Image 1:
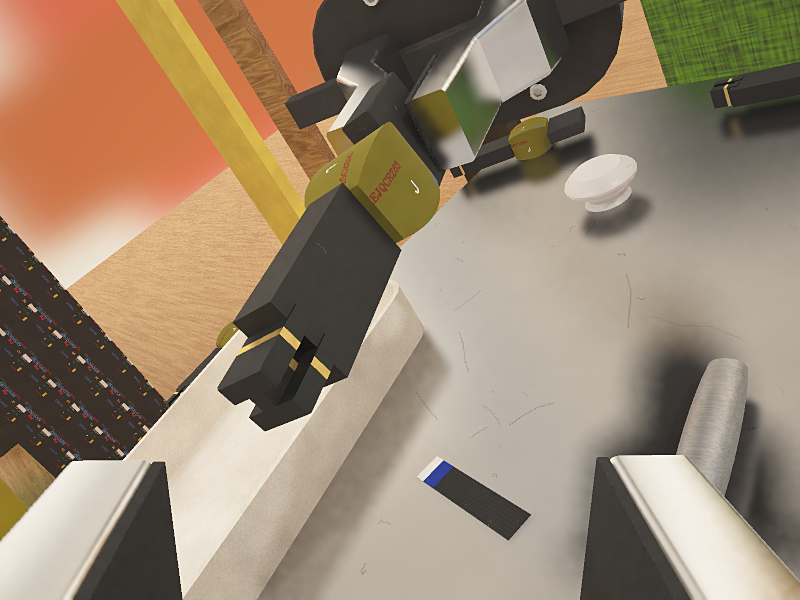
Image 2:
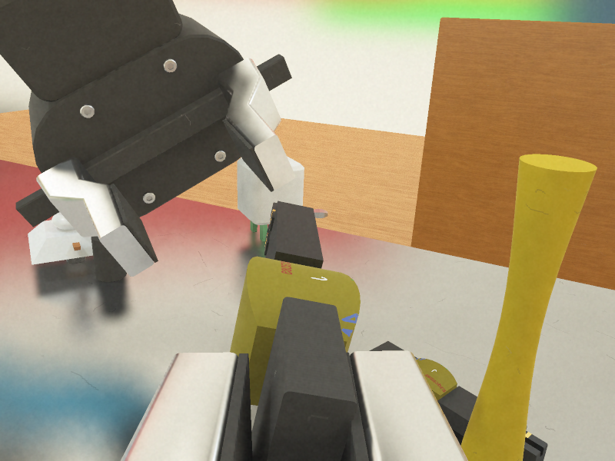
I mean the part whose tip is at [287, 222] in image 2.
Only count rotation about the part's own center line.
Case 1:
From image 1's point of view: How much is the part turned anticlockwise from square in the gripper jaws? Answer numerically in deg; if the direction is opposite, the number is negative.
12.6
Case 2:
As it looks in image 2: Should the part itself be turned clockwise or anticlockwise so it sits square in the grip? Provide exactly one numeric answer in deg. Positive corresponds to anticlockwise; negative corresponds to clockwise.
12.6
